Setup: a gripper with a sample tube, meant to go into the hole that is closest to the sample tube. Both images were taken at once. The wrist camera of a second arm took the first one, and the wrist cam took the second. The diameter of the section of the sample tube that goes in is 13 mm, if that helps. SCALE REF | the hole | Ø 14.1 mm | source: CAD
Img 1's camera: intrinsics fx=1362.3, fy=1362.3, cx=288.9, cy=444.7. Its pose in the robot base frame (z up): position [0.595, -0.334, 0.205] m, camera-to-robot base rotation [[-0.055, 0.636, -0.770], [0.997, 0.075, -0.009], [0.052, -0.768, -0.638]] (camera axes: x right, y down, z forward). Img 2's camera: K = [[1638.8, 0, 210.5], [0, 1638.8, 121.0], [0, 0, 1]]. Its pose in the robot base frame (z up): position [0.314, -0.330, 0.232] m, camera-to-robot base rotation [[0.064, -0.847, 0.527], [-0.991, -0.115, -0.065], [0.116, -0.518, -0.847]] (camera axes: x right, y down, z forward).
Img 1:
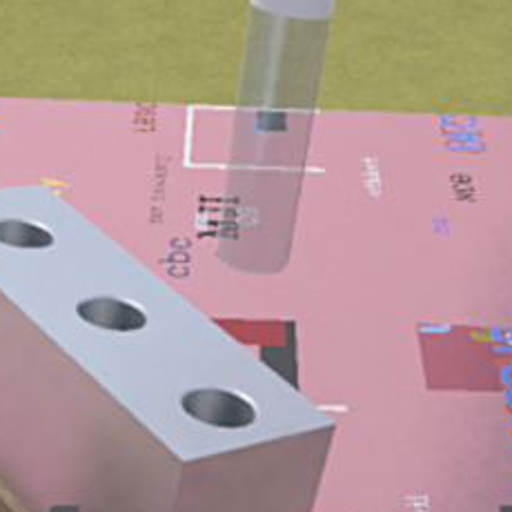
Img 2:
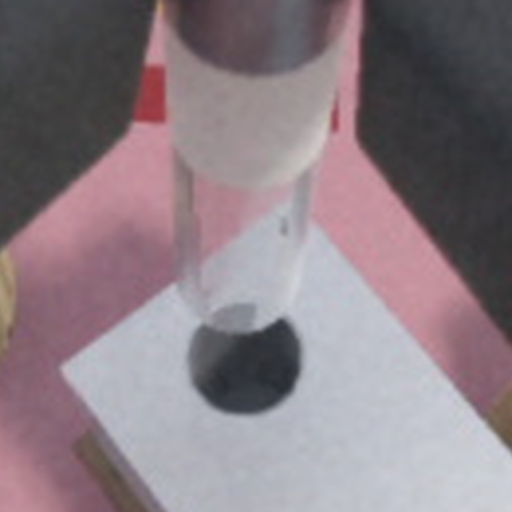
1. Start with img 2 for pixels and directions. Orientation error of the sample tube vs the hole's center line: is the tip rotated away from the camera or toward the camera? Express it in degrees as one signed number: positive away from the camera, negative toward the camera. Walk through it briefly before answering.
Tip at (236, 275)
50 mm back along its center line: (250, 82)
If it were straight, that would be at (211, 67)
The difference has a component of 18.8 px toward the camera
At about 11.68 px/mm, that's 18.8 / 11.68 = 1.6 mm
Its tail end leans asin(1.6 / 50) = 2° that way, so its tip points away from the camera
Answer: 2
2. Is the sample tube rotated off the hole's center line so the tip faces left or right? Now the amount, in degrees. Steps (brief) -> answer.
Tip at (236, 275)
50 mm back along its center line: (250, 82)
If it were straight, that would be at (211, 67)
The difference has a component of 36.3 px right
At about 12.97 px/mm, that's 36.3 / 12.97 = 2.8 mm
Its tail end leans asin(2.8 / 50) = 3° that way, so its tip points left
Answer: left, 3°
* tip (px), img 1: (251, 260)
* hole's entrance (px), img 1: (219, 405)
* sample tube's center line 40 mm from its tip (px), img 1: (287, 31)
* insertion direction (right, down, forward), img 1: [-0.22, 0.83, 0.52]
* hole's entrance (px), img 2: (244, 356)
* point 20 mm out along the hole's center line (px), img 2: (238, 306)
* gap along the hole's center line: 30.2 mm
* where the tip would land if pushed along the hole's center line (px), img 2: (246, 355)
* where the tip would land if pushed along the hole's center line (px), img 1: (218, 405)
